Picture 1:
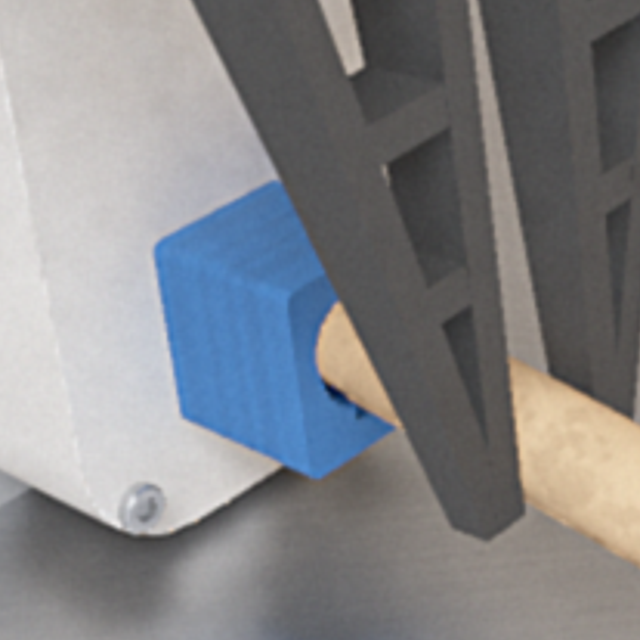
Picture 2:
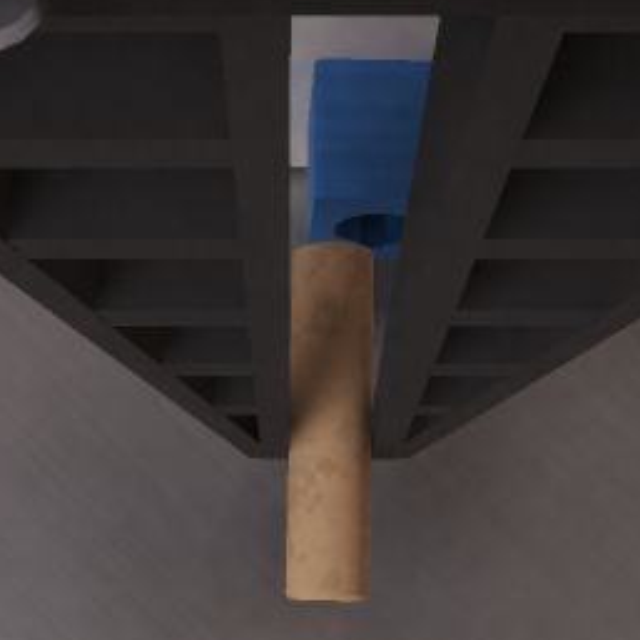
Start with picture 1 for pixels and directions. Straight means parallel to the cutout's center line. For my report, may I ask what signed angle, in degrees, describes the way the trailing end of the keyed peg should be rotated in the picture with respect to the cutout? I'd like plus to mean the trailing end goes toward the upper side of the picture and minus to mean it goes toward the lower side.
+6°
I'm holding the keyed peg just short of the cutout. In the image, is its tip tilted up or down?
Up
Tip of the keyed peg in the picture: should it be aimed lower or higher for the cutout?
lower
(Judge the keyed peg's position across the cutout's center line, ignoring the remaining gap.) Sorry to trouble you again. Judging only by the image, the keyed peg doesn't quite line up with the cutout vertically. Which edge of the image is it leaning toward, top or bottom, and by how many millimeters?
Top, 1.3 mm
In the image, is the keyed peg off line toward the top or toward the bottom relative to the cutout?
Toward the top
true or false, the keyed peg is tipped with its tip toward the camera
true
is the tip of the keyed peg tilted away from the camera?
no
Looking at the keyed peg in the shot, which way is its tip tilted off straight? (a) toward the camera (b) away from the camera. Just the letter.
a
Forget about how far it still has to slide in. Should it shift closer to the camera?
No
